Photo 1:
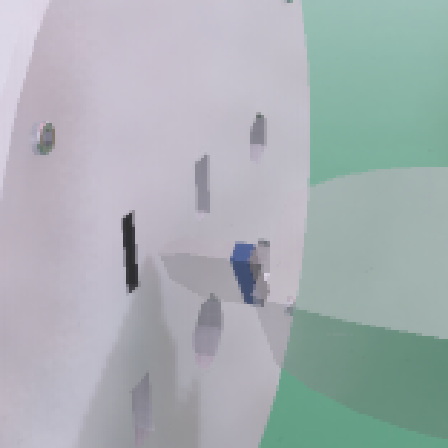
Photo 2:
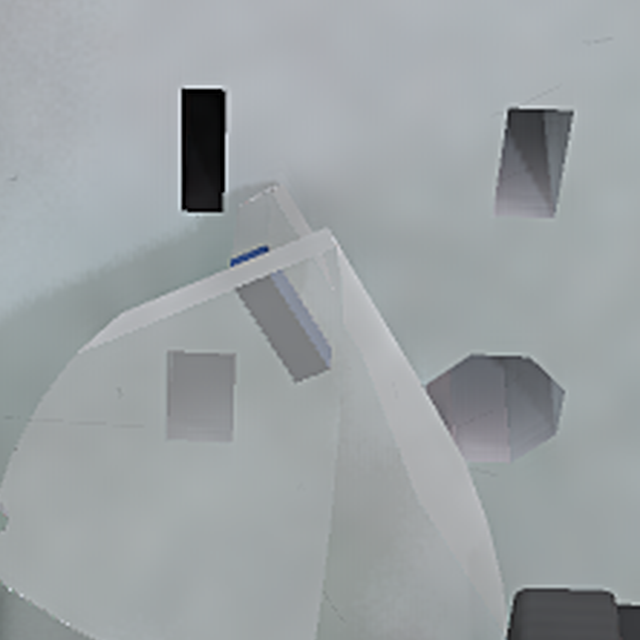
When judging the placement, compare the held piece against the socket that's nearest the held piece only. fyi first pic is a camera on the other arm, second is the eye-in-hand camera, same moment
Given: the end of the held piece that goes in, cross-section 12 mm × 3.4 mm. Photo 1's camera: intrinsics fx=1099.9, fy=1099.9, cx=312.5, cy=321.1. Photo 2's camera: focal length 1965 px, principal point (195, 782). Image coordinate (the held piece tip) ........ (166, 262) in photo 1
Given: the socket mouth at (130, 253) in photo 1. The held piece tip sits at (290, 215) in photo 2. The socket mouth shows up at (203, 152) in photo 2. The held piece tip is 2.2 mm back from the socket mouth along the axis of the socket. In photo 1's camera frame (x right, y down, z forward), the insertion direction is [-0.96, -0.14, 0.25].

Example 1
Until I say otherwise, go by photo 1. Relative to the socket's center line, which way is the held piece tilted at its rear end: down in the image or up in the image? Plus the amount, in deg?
Down, 1°
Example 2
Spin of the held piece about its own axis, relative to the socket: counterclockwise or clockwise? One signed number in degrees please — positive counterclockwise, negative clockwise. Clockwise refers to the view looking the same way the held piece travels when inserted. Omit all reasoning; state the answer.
30
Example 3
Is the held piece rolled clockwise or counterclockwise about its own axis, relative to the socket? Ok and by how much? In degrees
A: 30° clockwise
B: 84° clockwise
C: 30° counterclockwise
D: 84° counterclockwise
C
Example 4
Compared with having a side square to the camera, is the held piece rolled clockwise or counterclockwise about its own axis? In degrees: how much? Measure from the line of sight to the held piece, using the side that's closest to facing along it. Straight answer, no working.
Clockwise, 33°
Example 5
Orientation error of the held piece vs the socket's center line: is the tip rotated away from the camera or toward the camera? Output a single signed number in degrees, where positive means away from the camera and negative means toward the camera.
2
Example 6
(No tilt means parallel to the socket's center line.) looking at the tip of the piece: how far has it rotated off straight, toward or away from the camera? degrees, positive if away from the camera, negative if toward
+2°
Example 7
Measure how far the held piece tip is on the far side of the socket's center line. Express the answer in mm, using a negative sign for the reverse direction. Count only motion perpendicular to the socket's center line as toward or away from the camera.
9.3
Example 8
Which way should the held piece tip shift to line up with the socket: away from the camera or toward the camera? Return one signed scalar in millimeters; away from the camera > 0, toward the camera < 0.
-9.3
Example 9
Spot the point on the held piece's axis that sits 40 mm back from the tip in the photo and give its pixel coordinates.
(409, 299)
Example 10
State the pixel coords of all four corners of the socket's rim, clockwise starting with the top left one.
(121, 219), (133, 209), (138, 285), (127, 295)
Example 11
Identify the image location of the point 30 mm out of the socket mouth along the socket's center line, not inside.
(319, 278)
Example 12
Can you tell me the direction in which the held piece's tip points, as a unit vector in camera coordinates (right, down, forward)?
[-0.95, -0.16, 0.28]
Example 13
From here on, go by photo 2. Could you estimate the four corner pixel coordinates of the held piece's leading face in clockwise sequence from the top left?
(264, 190), (282, 182), (316, 239), (298, 246)
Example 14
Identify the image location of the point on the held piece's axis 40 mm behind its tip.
(261, 522)
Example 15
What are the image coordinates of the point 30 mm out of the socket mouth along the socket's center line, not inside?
(185, 369)
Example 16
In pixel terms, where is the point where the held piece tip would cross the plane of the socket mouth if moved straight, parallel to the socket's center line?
(291, 201)
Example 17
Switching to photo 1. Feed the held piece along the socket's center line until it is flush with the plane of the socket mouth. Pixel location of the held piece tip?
(154, 260)
